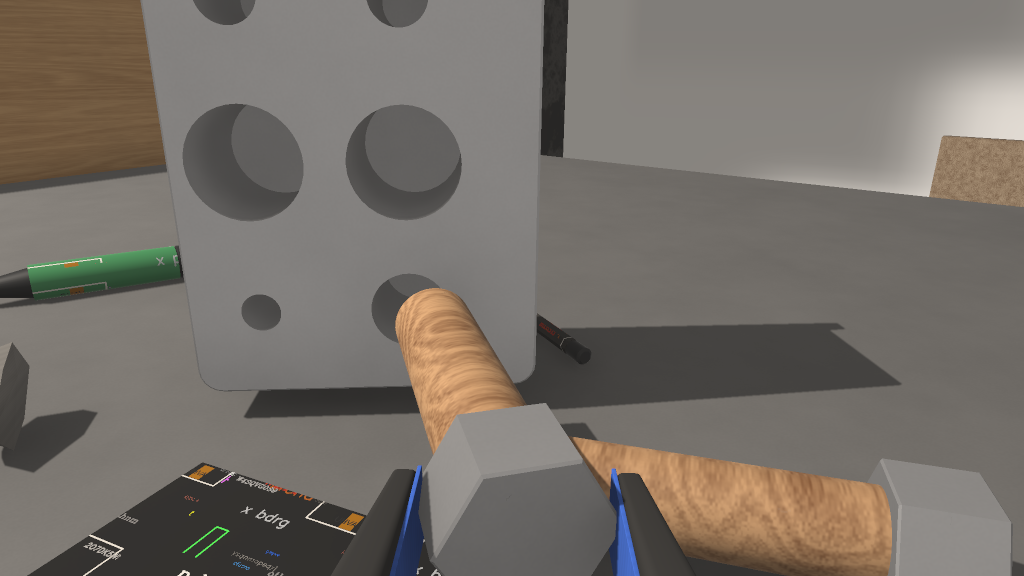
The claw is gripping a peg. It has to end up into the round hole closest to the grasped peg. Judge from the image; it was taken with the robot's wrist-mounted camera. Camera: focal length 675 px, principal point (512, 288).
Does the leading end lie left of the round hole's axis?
No
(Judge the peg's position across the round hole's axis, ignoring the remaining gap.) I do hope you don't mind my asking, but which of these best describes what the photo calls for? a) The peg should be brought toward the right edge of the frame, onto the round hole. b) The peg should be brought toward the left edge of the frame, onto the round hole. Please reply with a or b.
b
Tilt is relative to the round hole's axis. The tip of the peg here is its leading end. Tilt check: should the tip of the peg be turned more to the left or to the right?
right
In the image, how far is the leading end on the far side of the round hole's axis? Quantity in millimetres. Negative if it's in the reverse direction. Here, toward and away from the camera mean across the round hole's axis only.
-1.7
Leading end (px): (433, 323)
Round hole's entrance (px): (410, 310)
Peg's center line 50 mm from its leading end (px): (468, 403)
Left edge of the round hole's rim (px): (371, 305)
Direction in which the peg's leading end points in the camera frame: [-0.27, -0.33, 0.90]
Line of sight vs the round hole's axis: 21°
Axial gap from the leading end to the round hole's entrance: 13.4 mm
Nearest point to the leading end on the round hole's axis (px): (407, 325)
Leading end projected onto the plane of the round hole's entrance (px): (434, 308)
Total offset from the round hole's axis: 7.9 mm
